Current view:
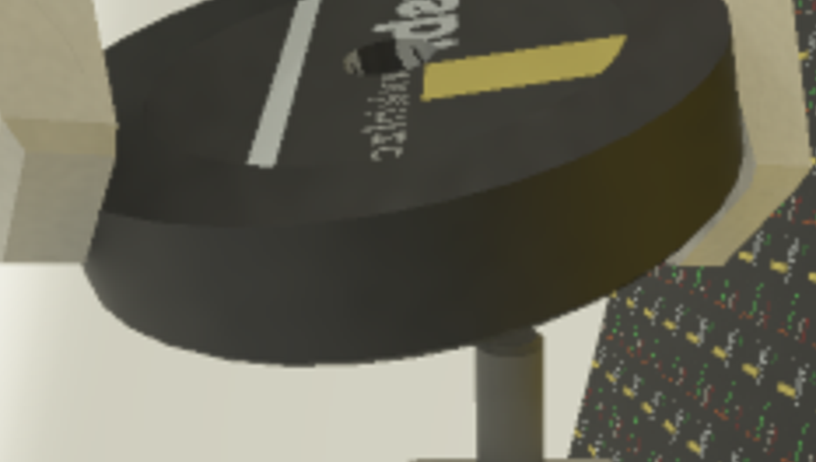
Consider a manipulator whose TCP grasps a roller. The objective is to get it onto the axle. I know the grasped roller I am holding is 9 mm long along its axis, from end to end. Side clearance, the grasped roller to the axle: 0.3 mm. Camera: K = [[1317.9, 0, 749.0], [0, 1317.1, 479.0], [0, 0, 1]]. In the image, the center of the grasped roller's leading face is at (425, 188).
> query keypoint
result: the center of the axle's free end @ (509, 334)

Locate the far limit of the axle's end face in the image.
(508, 321)
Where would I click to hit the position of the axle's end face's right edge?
(537, 333)
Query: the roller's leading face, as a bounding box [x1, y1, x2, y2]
[92, 59, 744, 373]
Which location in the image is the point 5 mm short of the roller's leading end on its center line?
(407, 120)
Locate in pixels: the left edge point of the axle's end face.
(481, 334)
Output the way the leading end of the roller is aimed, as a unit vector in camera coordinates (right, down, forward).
[0.09, 0.77, 0.64]
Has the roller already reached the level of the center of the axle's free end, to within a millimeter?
no
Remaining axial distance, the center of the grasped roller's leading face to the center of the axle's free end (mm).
12.7 mm
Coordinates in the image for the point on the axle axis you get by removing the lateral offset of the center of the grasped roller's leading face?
(507, 176)
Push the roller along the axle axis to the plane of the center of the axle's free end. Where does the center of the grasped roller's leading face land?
(433, 350)
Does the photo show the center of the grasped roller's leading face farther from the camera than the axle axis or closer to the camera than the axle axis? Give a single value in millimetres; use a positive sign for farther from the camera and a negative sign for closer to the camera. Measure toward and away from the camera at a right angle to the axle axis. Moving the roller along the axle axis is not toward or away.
-2.7
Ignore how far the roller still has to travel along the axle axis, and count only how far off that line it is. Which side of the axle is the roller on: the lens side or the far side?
the lens side
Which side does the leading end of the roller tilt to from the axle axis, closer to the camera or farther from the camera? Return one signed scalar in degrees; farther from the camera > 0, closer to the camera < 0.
5
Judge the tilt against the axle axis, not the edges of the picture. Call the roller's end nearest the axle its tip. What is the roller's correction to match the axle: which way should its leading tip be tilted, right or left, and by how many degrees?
Left, 11 degrees
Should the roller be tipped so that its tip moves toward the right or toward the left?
Its tip should move toward the left.
